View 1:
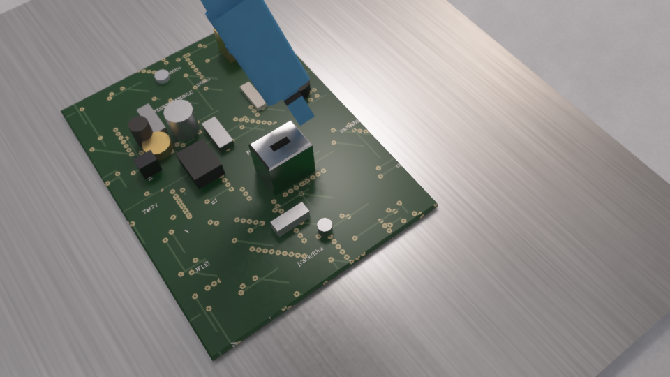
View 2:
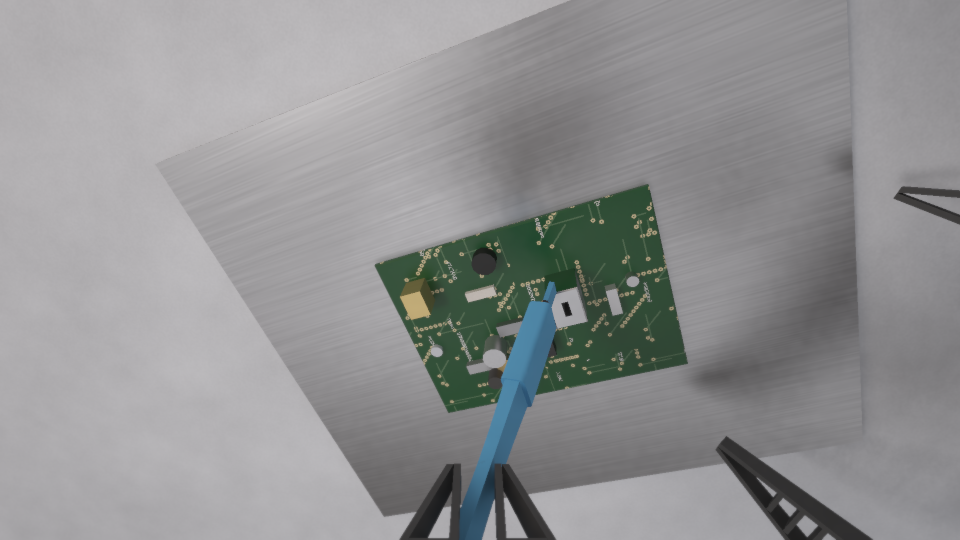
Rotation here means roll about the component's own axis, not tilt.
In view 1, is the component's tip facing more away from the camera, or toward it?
Away

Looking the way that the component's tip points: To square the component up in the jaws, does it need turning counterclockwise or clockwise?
Clockwise

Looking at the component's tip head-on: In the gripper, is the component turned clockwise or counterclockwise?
Clockwise

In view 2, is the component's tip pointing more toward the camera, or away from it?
Away

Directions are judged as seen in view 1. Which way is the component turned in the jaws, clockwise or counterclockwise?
Counterclockwise
